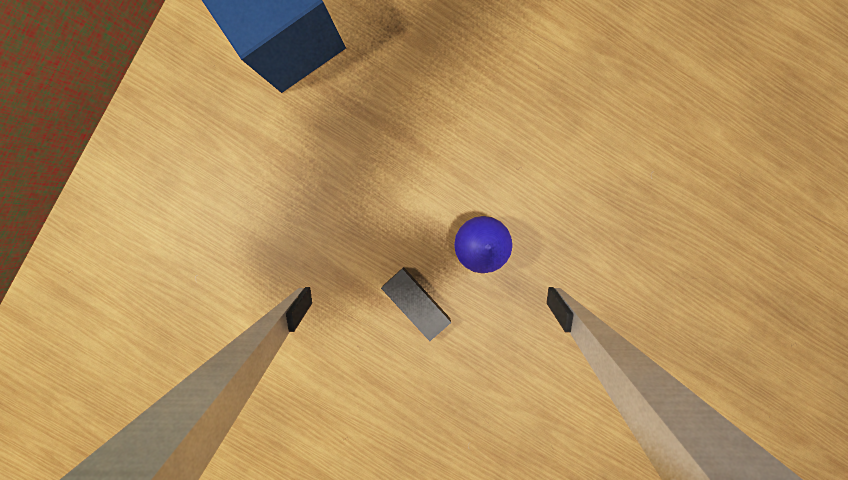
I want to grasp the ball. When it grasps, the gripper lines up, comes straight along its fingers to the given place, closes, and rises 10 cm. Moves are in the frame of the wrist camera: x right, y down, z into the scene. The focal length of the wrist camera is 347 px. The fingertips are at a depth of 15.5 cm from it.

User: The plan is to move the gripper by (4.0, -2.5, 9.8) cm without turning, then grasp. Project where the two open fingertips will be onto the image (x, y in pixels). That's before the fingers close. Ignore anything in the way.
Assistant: (409, 239) and (554, 239)

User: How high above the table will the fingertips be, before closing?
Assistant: 1.4 cm

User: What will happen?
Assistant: It's held firmly, and lifts cleanly.
